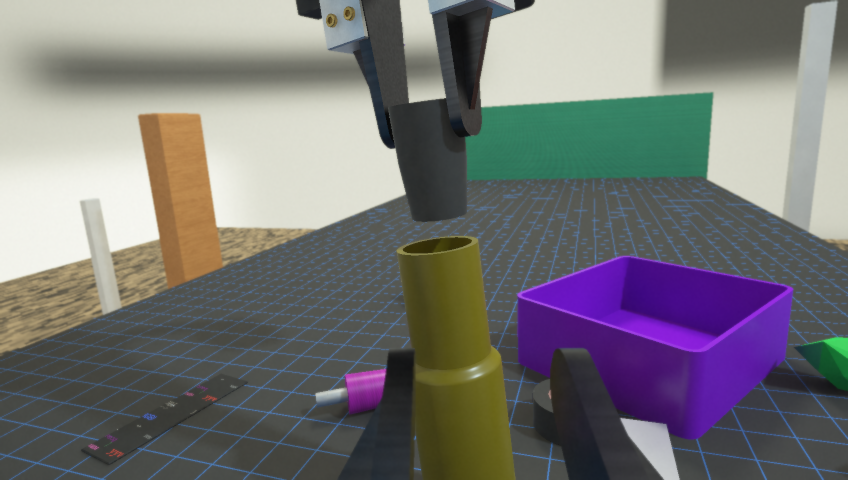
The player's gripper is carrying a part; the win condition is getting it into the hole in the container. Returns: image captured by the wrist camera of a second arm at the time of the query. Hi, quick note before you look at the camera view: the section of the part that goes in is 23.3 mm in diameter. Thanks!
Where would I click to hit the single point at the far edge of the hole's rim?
[436, 238]

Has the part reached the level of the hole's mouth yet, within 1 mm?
no

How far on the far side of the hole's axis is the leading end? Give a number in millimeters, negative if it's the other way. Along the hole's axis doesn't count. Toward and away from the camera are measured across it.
3.5

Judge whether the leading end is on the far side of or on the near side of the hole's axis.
far side

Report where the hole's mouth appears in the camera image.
[437, 244]

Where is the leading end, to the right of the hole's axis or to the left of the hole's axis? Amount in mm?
2.2 mm right

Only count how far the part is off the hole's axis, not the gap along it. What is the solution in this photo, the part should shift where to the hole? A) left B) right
A

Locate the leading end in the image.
[439, 215]

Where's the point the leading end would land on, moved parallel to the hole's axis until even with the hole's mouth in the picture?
[443, 242]

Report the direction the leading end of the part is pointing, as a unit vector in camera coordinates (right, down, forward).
[0.13, 0.97, 0.22]

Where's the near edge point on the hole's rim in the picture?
[437, 252]

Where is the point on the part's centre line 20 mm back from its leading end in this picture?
[432, 157]

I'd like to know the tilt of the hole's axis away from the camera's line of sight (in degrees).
79

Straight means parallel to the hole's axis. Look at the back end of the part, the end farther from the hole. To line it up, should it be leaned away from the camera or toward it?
Away

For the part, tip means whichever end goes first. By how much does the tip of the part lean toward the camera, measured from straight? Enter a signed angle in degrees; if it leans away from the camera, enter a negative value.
-3°

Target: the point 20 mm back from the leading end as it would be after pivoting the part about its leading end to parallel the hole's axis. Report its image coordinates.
[431, 157]
